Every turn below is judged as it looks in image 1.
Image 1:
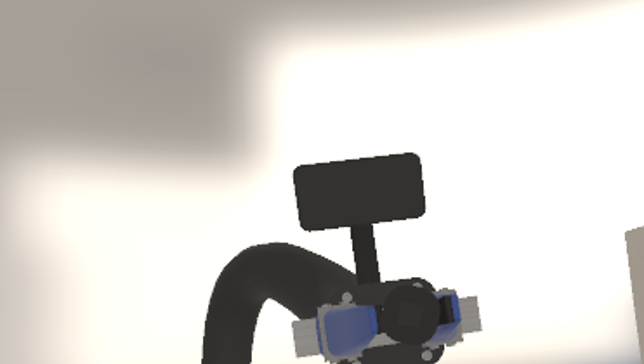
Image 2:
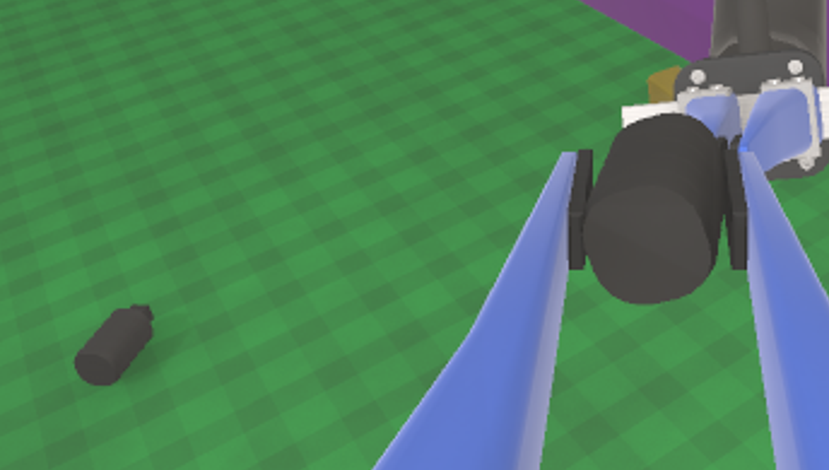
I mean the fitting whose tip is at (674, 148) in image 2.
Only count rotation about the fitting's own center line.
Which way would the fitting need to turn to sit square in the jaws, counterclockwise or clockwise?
Counterclockwise
